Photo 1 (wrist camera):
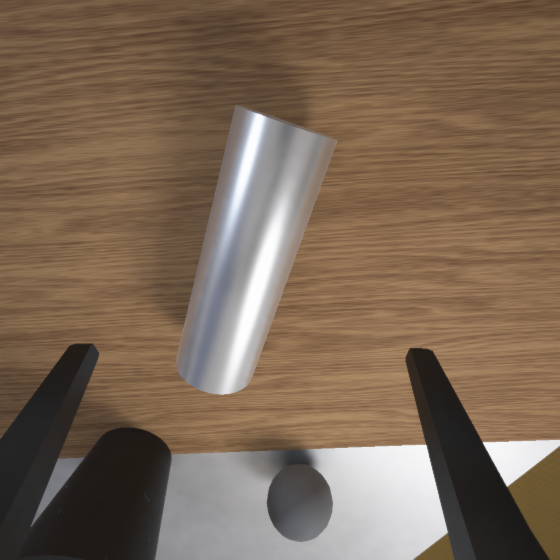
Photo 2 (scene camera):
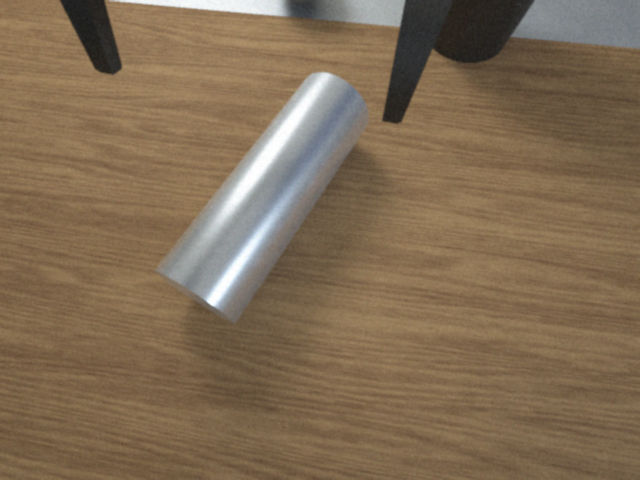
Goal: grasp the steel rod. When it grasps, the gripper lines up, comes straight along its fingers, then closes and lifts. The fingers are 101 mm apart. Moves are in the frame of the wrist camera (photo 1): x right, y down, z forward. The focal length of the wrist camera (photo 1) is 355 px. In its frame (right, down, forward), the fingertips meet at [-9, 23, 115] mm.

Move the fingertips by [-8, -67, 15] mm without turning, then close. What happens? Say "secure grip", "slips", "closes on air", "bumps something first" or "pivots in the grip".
slips

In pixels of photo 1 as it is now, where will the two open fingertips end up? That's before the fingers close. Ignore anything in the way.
[95, 158] and [370, 161]

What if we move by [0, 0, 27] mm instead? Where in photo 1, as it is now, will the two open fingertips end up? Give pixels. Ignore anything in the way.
[130, 335] and [383, 339]

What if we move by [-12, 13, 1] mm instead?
[62, 385] and [369, 390]

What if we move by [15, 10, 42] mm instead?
[178, 352] and [405, 355]

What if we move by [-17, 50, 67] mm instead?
[131, 421] and [328, 424]

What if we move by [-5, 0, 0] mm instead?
[80, 348] and [391, 352]
